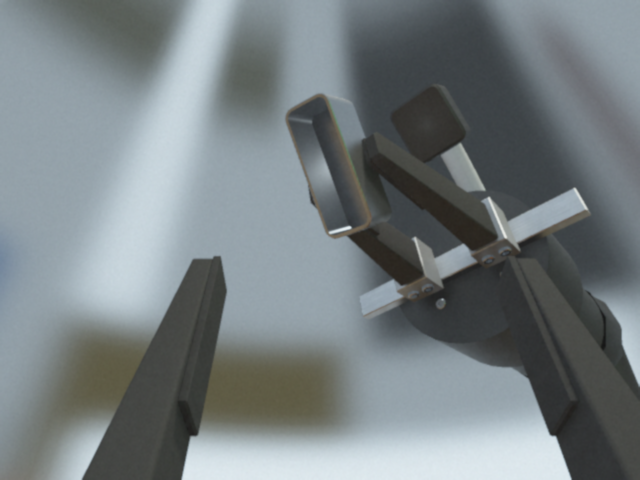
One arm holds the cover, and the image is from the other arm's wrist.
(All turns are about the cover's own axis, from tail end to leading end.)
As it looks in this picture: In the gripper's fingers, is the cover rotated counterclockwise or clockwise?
Clockwise

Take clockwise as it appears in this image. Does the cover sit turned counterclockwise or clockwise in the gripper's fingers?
Clockwise

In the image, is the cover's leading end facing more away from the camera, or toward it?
Toward
